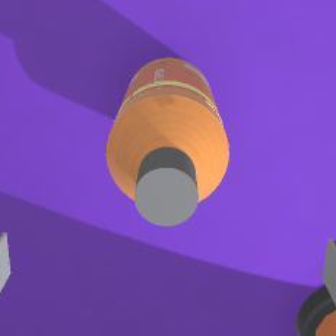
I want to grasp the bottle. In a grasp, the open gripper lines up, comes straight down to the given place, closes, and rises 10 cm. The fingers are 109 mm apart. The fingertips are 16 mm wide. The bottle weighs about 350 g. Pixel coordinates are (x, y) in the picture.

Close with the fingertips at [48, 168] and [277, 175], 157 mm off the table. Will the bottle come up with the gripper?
Yes
